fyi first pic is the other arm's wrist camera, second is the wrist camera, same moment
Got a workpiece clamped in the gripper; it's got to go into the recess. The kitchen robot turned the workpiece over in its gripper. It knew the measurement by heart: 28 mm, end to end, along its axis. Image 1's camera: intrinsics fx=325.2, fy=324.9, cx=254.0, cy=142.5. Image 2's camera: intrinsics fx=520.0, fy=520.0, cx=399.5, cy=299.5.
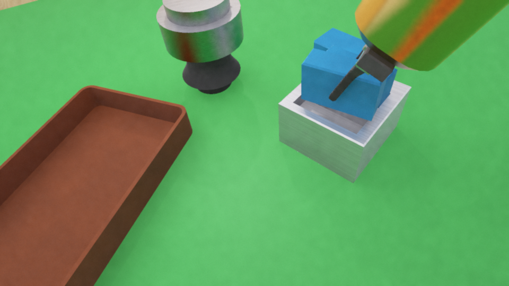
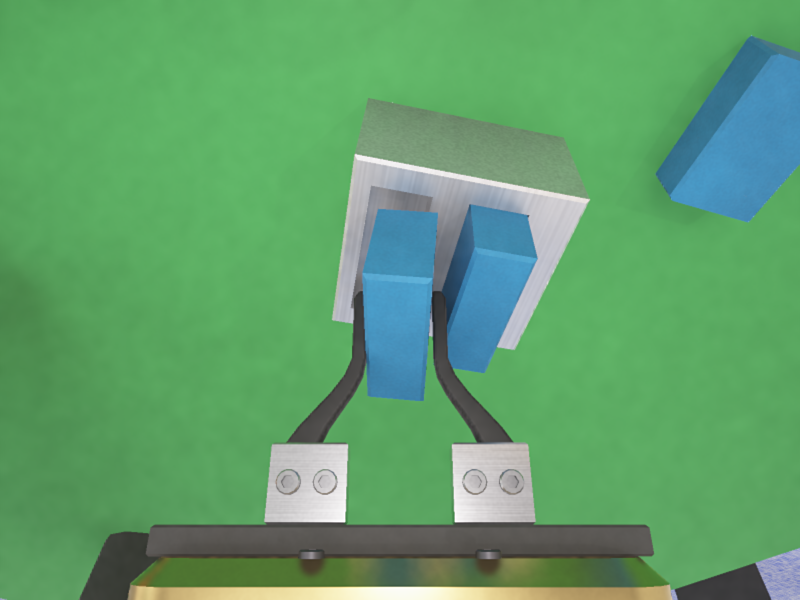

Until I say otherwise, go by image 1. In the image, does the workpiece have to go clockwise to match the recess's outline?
Yes.
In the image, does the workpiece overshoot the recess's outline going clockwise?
No.
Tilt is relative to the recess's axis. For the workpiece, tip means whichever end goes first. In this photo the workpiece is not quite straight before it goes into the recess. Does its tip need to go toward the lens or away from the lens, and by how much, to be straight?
Toward the lens, 3°
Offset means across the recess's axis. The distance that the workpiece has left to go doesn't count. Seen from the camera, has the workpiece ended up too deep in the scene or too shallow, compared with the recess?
Too deep
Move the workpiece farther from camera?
No
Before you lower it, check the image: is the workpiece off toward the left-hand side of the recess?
No
